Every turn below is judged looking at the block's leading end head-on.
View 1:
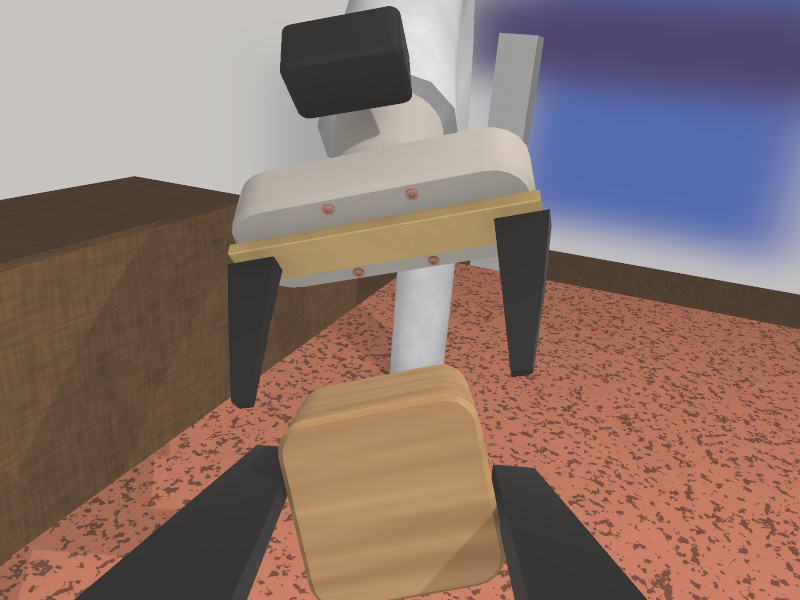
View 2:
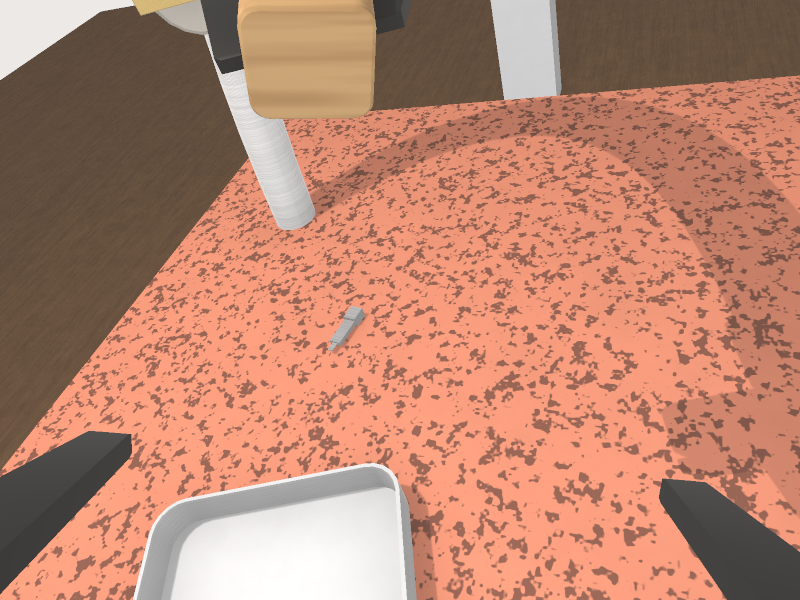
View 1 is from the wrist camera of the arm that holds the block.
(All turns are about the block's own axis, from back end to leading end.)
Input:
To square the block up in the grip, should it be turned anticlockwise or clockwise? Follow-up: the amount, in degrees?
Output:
anticlockwise, 16°
